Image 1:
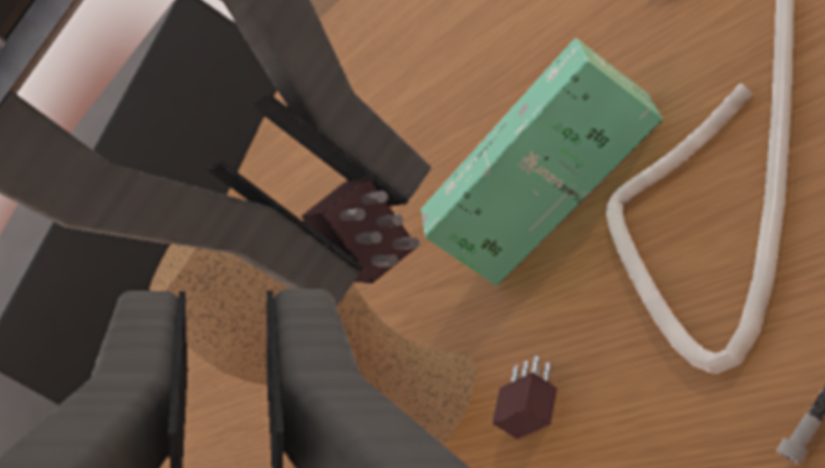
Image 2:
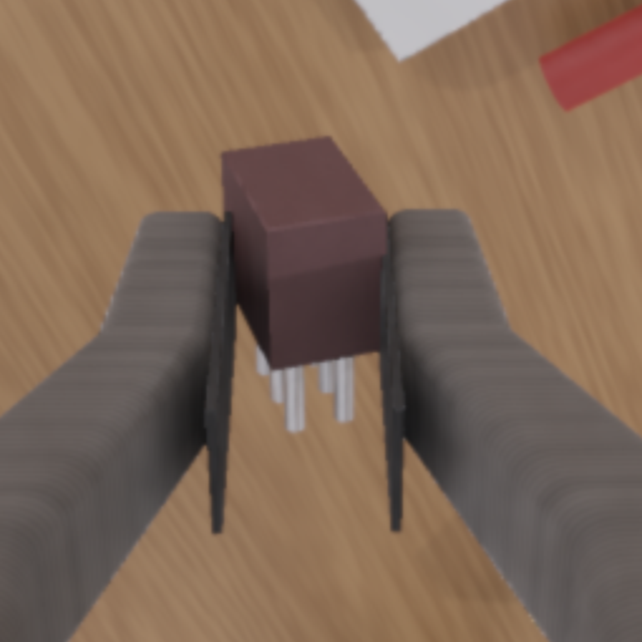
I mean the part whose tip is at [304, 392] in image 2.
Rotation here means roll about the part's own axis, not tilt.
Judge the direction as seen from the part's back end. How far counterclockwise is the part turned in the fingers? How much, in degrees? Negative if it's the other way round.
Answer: 17
